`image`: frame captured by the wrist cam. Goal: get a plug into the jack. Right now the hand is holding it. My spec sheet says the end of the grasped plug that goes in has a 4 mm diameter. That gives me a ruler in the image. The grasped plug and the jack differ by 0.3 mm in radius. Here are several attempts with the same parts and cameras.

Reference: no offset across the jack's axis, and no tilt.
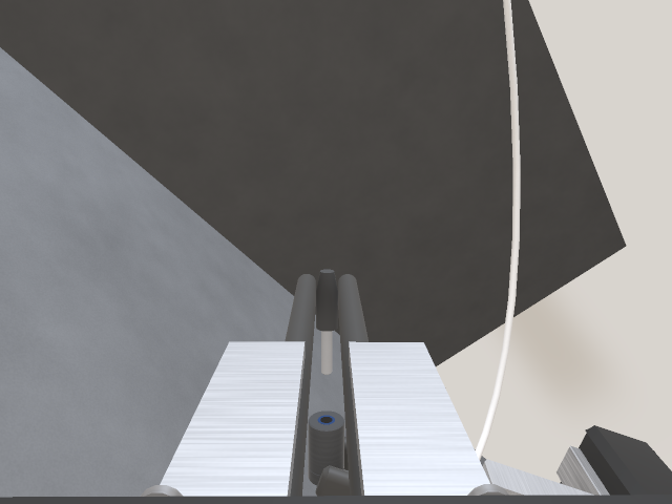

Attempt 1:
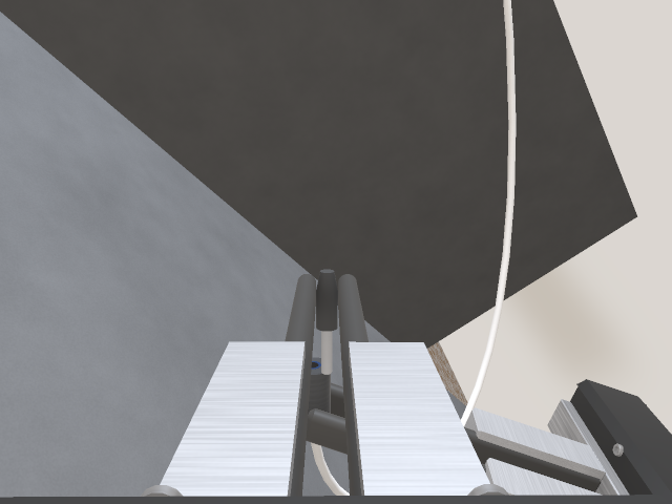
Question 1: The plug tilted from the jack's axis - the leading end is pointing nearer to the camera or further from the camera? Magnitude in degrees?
2° nearer

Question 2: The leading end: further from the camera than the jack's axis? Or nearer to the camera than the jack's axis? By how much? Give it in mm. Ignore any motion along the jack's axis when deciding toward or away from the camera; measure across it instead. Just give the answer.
8.0 mm nearer

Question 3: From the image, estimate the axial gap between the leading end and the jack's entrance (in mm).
0.7

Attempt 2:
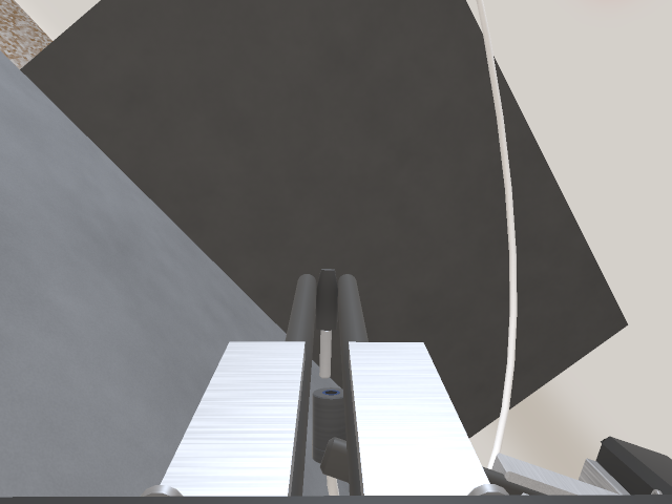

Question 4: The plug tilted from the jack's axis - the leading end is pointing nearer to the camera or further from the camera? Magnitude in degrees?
3° further

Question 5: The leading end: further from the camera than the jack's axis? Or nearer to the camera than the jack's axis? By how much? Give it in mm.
5.0 mm nearer

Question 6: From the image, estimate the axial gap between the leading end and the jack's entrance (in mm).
6.9

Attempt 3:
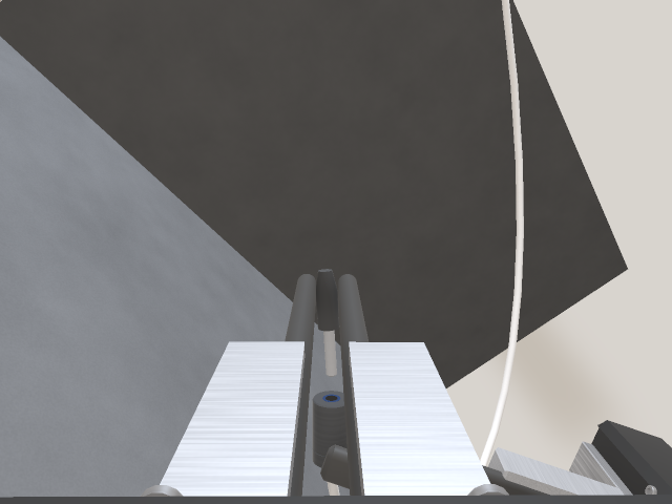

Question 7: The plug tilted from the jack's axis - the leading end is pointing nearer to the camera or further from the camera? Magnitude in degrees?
0°

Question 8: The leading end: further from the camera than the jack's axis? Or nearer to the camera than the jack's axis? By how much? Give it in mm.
1.1 mm further

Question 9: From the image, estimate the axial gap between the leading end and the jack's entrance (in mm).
8.4

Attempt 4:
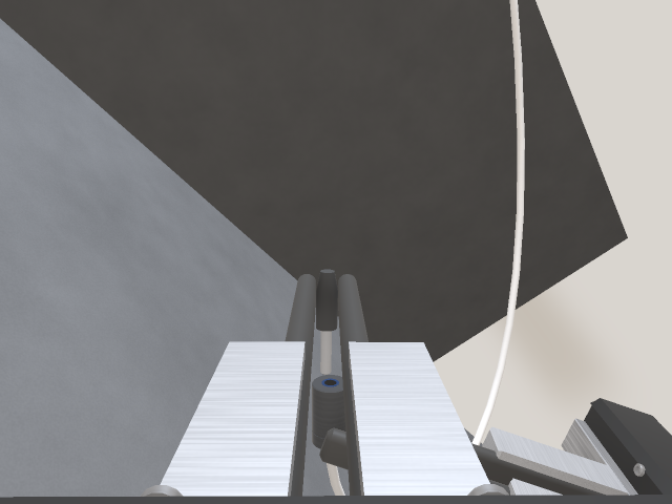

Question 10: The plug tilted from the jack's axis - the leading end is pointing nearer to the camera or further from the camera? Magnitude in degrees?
0°

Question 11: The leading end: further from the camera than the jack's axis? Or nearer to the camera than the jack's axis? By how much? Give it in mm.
1.0 mm nearer

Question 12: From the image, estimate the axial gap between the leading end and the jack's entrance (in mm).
4.3

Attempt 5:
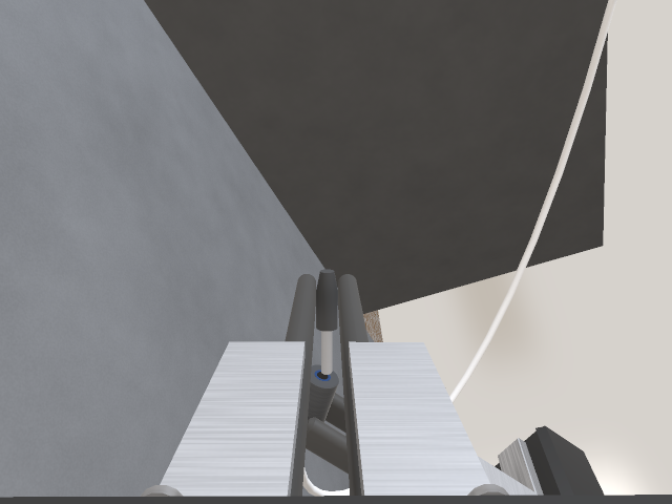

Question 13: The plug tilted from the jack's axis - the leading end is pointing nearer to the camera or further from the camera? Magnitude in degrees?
8° nearer

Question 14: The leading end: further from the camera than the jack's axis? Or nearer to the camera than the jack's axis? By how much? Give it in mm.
8.8 mm nearer

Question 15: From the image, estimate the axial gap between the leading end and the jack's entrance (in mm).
7.9

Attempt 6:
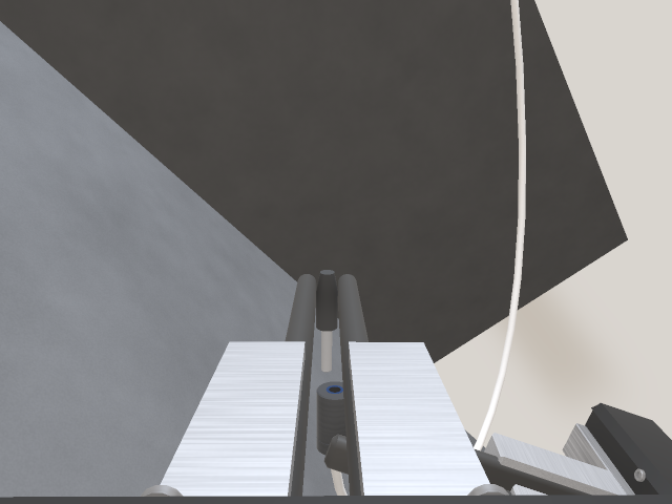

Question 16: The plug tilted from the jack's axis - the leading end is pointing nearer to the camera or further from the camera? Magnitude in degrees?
5° further

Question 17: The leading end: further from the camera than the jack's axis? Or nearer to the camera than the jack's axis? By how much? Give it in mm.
0.1 mm nearer

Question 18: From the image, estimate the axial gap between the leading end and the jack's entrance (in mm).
7.9

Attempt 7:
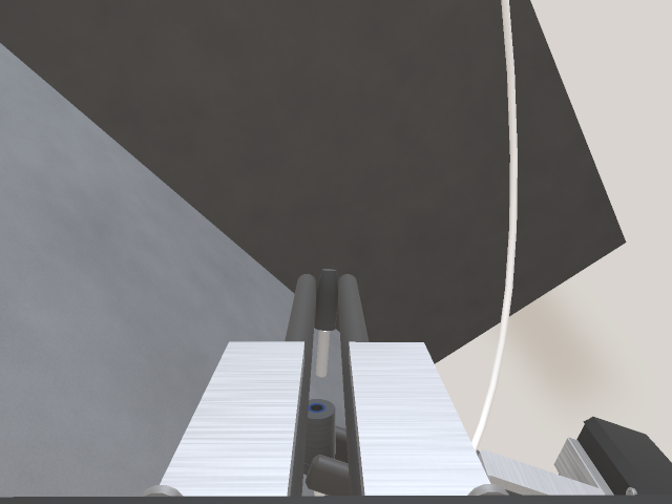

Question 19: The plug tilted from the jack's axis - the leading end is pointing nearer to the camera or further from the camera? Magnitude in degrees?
7° nearer

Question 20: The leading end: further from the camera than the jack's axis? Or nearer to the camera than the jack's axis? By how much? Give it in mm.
0.1 mm further

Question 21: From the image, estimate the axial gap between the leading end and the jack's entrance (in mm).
12.5
